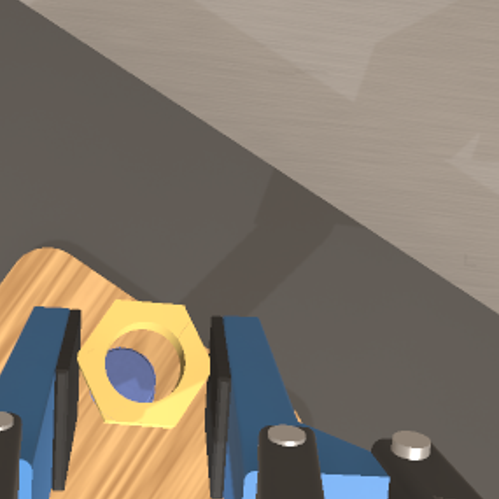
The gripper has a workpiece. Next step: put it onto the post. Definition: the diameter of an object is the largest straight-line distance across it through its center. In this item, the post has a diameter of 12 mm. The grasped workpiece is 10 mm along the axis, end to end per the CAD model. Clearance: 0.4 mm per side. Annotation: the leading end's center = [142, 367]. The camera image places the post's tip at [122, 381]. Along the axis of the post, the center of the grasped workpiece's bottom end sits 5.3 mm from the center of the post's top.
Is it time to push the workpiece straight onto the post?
Not yet. Swing the workpiece's top 2 degrees left, pivoting on its leading end. Shift the workpiece 3.5 mm left and 1.9 mm down in the image. Then push it straight on.
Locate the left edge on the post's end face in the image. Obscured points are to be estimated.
[88, 381]
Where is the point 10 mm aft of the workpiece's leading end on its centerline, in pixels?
[145, 362]
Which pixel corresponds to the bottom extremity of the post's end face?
[121, 415]
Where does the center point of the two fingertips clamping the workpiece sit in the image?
[143, 365]
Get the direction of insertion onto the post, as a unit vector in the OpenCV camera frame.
[-0.02, 0.26, 0.97]
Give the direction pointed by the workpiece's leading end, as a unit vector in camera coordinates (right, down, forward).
[-0.06, 0.25, 0.97]
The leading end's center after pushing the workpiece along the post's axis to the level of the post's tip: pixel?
[142, 370]
